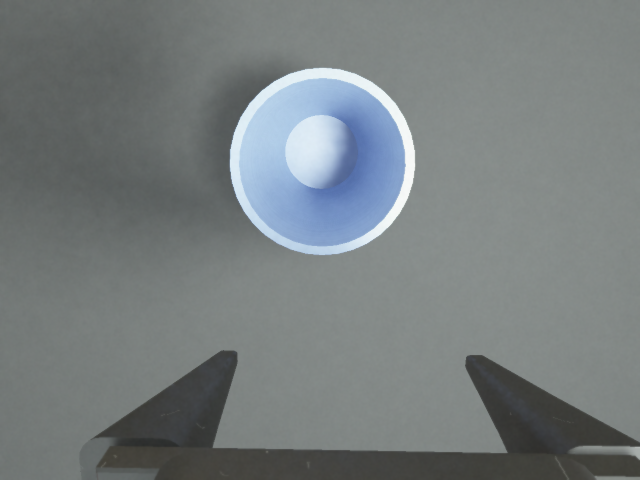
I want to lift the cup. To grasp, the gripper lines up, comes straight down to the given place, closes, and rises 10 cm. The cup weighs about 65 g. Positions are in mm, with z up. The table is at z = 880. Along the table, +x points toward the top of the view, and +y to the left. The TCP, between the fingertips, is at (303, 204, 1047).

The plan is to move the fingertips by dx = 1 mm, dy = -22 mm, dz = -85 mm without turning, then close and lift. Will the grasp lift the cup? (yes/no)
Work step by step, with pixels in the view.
Open fingertips: (318, 263) and (456, 266)
Their height above the table: 81 mm
Way in: clear.
Between the pads: nothing. They close 8 mm to the side of it.
Answer: no
